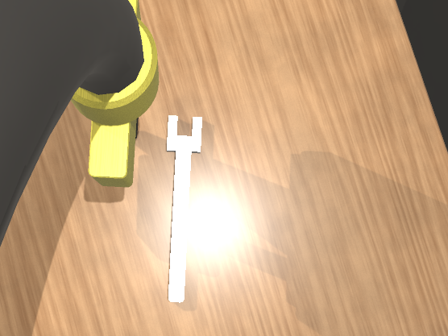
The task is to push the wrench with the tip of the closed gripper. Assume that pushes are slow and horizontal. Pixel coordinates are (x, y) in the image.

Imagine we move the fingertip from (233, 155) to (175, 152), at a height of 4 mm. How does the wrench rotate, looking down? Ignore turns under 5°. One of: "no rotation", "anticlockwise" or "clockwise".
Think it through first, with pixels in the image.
In the image, it goes mostly left.
The center of mass is at (181, 199).
The push's line passes above the center of mass.
Pushing left, above the center of mass, turns it counterclockwise.
Answer: anticlockwise
